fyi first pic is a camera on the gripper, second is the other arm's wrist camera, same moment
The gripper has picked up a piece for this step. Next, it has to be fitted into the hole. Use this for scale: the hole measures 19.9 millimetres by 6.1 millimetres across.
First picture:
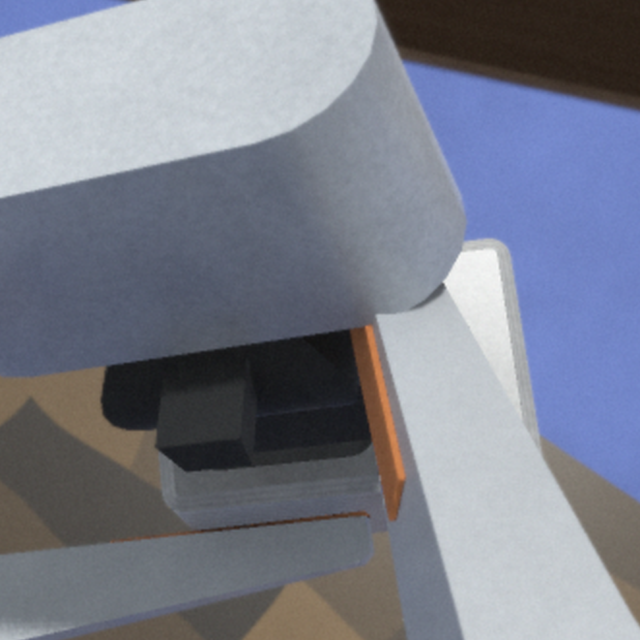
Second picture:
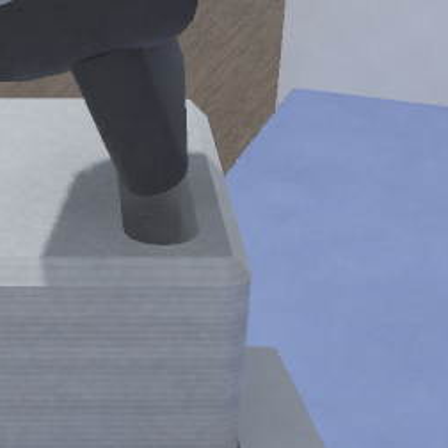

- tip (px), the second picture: (156, 122)
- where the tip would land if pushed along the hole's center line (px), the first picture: (307, 433)
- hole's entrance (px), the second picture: (155, 196)
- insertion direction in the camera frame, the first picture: [0.15, 0.24, 0.96]
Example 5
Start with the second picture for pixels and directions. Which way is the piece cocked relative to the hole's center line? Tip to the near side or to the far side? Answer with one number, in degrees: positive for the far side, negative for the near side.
19
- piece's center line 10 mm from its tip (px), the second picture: (116, 25)
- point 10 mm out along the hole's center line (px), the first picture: (278, 419)
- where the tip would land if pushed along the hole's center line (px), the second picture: (153, 184)
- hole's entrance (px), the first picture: (282, 435)
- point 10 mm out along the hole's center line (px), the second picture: (160, 79)
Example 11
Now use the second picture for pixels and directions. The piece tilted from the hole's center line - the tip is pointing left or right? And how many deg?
right, 20°
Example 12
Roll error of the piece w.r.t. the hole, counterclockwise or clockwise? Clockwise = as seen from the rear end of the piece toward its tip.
clockwise
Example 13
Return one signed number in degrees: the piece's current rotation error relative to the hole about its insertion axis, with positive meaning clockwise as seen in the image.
6
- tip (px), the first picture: (305, 424)
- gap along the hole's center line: 5.5 mm
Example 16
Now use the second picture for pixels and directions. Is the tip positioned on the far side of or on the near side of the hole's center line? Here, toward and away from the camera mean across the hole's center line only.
far side
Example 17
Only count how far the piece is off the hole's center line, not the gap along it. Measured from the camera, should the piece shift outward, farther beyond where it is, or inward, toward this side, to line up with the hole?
Inward
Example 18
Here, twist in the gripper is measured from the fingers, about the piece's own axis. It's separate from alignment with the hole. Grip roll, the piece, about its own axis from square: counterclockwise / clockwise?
clockwise
